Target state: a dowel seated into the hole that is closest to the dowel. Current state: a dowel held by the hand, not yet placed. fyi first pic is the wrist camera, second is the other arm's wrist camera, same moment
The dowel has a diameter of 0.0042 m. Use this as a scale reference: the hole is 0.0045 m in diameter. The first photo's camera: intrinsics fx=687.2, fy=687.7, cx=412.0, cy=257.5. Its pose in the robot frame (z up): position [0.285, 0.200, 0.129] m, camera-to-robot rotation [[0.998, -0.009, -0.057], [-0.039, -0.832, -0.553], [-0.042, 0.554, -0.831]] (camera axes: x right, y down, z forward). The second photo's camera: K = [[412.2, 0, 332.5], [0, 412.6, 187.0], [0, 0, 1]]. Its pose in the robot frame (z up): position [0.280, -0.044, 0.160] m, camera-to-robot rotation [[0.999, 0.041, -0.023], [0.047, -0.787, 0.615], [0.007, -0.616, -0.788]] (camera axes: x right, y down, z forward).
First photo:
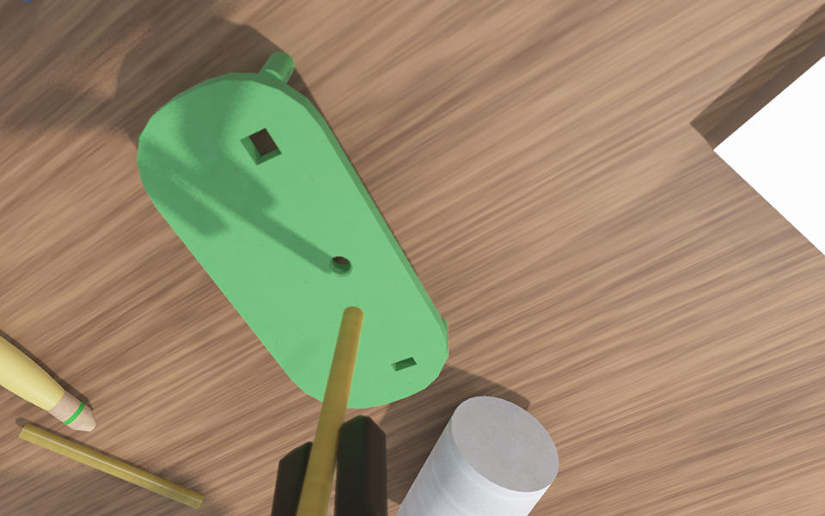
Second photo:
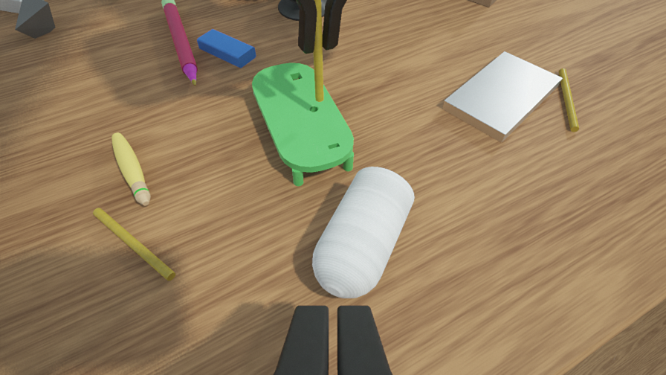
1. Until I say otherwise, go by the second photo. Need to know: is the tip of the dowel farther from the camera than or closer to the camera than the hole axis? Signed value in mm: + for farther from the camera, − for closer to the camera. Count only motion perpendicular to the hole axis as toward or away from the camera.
-4.7
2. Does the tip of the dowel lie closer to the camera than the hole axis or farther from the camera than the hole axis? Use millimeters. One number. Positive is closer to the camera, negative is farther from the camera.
+4.7
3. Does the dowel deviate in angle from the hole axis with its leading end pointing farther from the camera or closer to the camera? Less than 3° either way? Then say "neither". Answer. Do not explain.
neither
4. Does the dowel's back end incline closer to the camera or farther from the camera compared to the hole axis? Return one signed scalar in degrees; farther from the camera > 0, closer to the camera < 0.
+1.1
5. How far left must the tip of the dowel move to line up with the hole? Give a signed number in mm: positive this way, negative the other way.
+3.2
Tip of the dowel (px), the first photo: (353, 314)
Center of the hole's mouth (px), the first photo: (339, 266)
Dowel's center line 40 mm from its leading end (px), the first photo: (318, 482)
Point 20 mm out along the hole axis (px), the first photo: (324, 329)
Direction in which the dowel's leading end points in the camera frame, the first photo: [0.05, -0.54, 0.84]
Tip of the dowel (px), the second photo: (319, 99)
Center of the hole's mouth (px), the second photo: (313, 108)
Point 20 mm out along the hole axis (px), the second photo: (312, 77)
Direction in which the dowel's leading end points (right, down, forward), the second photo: [0.00, 0.63, 0.78]
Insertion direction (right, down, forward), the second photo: [-0.01, 0.62, 0.79]
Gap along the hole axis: 10.1 mm
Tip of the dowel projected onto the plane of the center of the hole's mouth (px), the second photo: (319, 114)
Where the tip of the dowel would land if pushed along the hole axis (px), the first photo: (359, 284)
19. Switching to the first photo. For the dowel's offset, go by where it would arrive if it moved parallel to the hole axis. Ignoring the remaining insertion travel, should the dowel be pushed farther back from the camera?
No.
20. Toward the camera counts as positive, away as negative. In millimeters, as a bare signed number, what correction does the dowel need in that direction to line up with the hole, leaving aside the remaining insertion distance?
3.4
